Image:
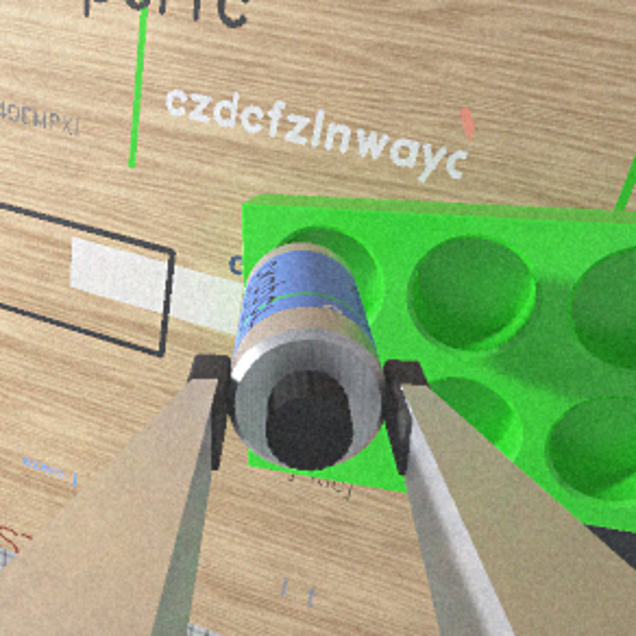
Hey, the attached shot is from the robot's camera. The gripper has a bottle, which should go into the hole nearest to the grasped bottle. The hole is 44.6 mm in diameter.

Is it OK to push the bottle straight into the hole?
Not yet. Tilt the bottle's rear end 17 deg left, pivoting on its leading end. Move the bottle 7.2 mm down in the image. Then push it straight in.
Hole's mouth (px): (323, 285)
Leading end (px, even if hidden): (300, 294)
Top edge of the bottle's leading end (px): (301, 246)
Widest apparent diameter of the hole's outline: 112 px
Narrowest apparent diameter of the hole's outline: 104 px
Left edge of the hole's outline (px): (270, 280)
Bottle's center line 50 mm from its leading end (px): (304, 358)
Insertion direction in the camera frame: [0.29, -0.33, 0.90]
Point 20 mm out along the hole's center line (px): (310, 301)
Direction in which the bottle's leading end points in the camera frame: [0.00, -0.37, 0.93]
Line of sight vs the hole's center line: 22 deg
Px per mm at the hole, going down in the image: 2.4
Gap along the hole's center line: 33.9 mm
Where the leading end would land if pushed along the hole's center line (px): (323, 268)
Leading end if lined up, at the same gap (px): (300, 314)
